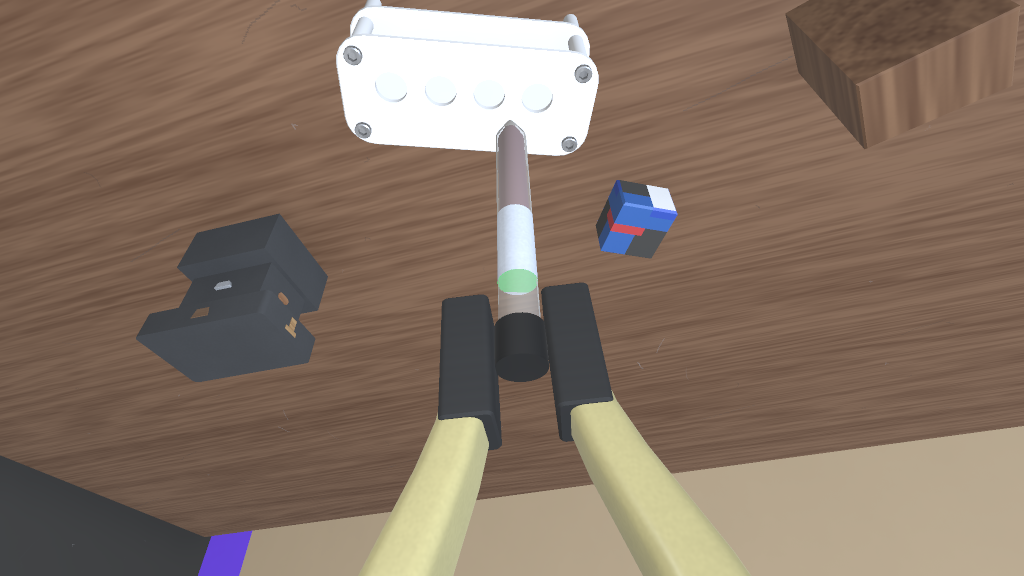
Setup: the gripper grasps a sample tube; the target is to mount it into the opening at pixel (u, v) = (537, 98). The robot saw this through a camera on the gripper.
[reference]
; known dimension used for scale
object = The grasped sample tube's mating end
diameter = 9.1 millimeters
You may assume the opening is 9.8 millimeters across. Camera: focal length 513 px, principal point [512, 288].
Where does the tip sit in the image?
[510, 123]
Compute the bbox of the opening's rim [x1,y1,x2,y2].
[521, 83, 552, 112]
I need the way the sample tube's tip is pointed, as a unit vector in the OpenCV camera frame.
[-0.03, -0.76, 0.64]
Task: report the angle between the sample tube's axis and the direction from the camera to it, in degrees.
32°
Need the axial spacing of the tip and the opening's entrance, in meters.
0.0066 m
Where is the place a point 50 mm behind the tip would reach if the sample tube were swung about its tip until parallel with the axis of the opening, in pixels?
[514, 230]
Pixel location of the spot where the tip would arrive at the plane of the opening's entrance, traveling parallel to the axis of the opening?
[509, 112]
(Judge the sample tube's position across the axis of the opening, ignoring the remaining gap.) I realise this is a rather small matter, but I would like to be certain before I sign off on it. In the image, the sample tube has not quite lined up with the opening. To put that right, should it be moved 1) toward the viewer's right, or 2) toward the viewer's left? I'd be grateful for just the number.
1
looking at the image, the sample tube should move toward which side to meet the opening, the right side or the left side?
the right side
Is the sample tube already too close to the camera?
No
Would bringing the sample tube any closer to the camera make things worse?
No
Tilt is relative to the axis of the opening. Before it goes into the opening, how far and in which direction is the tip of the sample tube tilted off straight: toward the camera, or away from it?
2° toward the camera
